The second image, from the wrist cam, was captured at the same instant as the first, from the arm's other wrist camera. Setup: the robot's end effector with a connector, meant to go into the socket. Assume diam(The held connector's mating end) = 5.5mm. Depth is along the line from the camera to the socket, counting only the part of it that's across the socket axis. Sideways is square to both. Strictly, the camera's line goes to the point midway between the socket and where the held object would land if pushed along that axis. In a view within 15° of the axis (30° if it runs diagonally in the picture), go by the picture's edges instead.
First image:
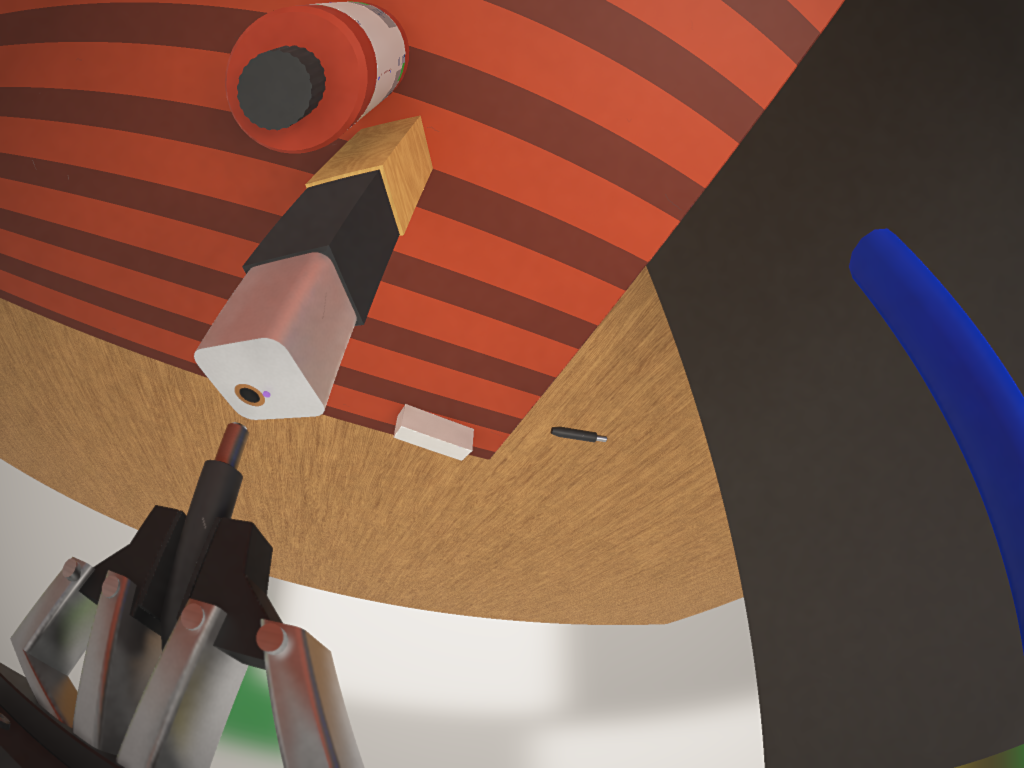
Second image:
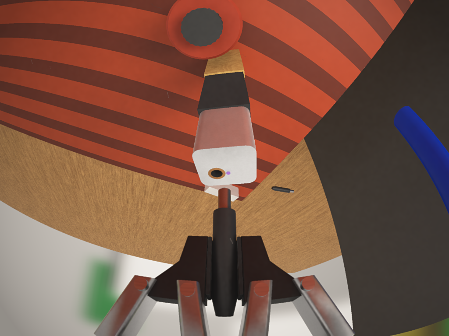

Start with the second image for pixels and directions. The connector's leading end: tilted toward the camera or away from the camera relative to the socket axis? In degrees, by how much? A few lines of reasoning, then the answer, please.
If it were straight, the connector would be seen about 55° from end-on
It's seen about 58° from end-on
Its back end leans 58 - 55 = 3° away from the camera, so its leading end points toward the camera
=> Toward, 3 deg
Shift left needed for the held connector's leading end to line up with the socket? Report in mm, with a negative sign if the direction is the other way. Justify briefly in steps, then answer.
Leading end at (224, 189), socket at (216, 173)
Gap along the axis ≈ 11.6 mm
Pushed straight in, it lands at (224, 169)
Its miss has a component of 7.8 px right
Scale that way ≈ 2.09 px/mm
Offset = 7.8 / 2.09 = 3.7 mm
=> 3.7
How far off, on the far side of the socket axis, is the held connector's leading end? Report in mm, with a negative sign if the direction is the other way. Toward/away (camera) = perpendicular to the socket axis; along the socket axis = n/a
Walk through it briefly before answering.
The second image: leading end at (224, 189), socket at (216, 173)
The first image: leading end at (239, 427), socket at (249, 395)
Let g be the gap along the axis, d the offset away from the second image's camera, and s the offset to the right in the second image
s ≈ 3.7 mm
In the second image it looks 6.9 mm out along the axis: 0.77 g + 0.63 d - 0.02 s = 6.9
In the first image it looks 0.8 mm across the axis (right is positive): 0.64 d + 0.77 s = 0.8
Solving: g = 11.7 mm, d = -3.2 mm
=> -3.2
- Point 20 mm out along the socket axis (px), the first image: (220, 465)
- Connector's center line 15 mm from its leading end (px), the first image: (218, 487)
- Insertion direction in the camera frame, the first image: [0.01, -0.75, 0.66]
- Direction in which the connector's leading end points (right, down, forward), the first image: [0.00, -0.78, 0.63]
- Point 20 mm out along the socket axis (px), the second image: (215, 210)
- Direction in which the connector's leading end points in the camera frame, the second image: [0.00, -0.78, 0.63]
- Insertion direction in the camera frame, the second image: [0.01, -0.75, 0.66]
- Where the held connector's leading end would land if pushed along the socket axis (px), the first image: (256, 386)
